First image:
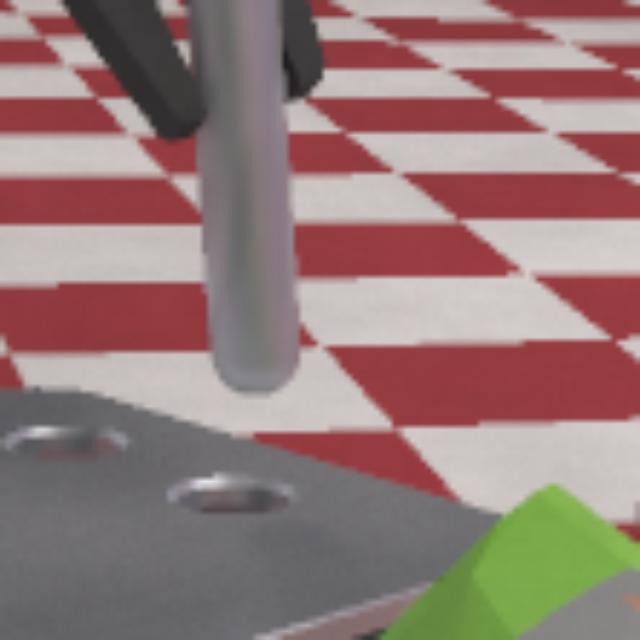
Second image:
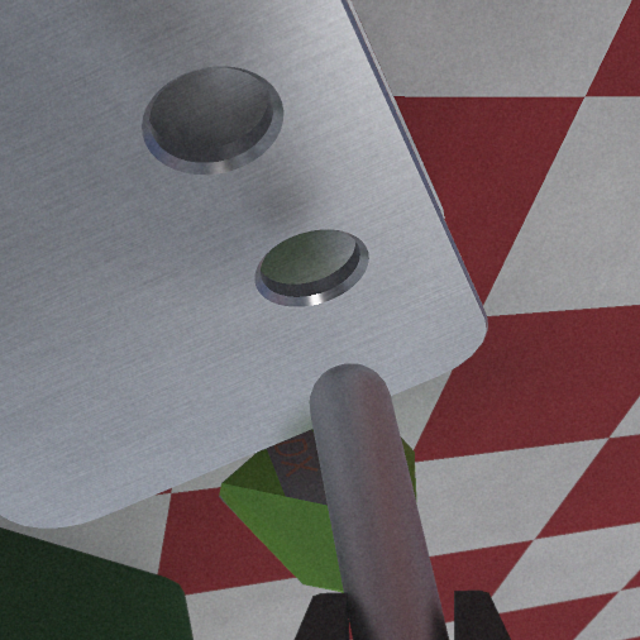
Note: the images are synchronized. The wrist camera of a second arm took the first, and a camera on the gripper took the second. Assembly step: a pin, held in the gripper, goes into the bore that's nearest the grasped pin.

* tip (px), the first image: [258, 393]
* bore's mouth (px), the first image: [234, 494]
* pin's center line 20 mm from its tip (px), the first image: [244, 180]
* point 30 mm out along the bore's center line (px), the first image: [240, 180]
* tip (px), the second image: [343, 371]
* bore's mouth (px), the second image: [312, 269]
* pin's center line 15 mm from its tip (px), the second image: [370, 500]
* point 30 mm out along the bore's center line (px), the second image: [391, 523]
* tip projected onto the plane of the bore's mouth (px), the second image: [318, 291]
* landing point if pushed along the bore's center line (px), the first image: [256, 505]
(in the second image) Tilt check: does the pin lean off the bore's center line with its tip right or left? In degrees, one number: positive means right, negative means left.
+4
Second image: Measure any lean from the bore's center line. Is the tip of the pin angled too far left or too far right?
Too far right
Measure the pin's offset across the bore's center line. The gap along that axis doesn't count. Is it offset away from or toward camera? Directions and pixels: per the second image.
Away
